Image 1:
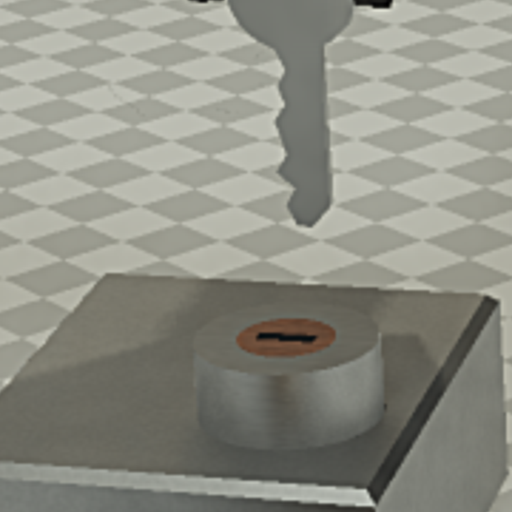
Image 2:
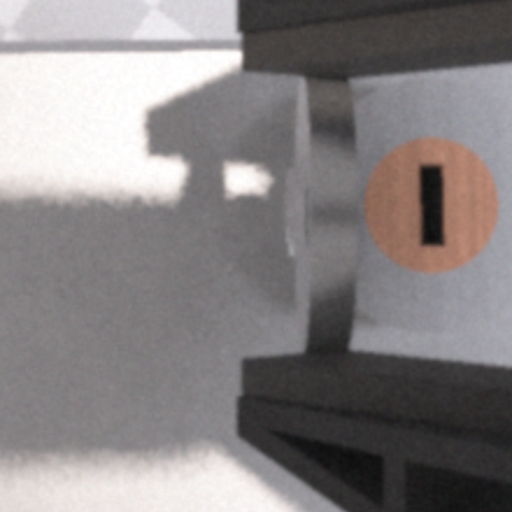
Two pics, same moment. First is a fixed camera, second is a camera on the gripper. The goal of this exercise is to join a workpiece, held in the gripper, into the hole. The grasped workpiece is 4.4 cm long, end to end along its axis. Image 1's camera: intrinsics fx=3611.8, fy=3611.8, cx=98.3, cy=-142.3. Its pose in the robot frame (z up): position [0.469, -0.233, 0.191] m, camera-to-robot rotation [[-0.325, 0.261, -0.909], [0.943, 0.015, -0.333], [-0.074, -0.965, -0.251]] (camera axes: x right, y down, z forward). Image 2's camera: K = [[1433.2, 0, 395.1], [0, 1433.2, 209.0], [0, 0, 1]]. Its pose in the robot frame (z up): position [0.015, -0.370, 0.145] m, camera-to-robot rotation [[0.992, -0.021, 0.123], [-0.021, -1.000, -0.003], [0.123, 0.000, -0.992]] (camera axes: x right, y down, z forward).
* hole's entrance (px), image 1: (286, 337)
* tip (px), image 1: (307, 224)
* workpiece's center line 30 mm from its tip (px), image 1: (293, 16)
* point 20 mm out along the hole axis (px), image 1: (277, 197)
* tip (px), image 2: (295, 213)
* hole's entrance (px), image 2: (431, 205)
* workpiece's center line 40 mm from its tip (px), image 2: (329, 214)
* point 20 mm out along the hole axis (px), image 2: (466, 204)
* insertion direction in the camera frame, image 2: [-0.12, 0.00, 0.99]
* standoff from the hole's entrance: 11 mm
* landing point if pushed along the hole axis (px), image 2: (289, 212)
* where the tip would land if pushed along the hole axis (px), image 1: (311, 298)
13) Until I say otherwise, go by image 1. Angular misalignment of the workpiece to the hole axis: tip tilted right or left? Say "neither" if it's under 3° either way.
neither
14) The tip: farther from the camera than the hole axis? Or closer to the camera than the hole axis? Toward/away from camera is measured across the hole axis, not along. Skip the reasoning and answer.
farther
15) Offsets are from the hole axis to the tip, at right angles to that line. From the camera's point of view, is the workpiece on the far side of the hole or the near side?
The far side
